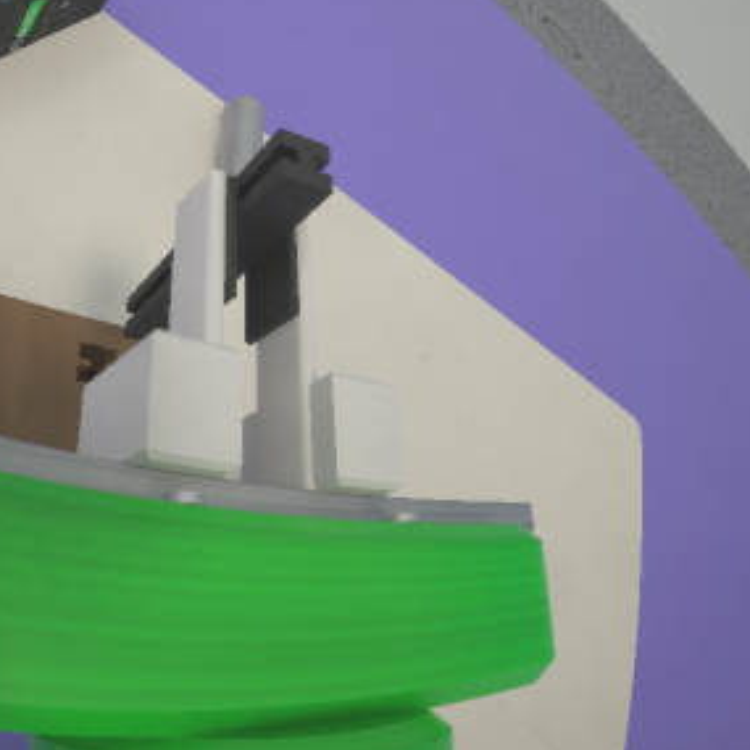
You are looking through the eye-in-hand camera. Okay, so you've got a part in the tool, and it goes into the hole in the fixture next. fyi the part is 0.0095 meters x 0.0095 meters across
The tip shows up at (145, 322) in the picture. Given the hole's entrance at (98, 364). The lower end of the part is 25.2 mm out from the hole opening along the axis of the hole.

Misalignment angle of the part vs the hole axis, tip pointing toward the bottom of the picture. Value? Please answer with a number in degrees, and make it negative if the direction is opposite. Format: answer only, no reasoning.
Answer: 0

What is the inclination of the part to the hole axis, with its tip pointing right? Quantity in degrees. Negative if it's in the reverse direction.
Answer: 3

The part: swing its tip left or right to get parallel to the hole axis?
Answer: Left

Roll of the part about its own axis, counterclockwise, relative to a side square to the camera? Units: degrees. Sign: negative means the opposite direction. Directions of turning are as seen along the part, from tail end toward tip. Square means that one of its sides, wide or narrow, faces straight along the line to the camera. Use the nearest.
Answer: 36

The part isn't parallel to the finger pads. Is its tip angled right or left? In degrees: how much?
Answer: 3 deg right

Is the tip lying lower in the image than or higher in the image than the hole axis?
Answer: Higher
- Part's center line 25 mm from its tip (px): (192, 275)
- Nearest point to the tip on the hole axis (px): (140, 330)
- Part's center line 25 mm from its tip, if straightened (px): (198, 277)
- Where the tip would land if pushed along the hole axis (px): (103, 357)
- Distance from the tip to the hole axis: 3 mm
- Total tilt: 3 deg
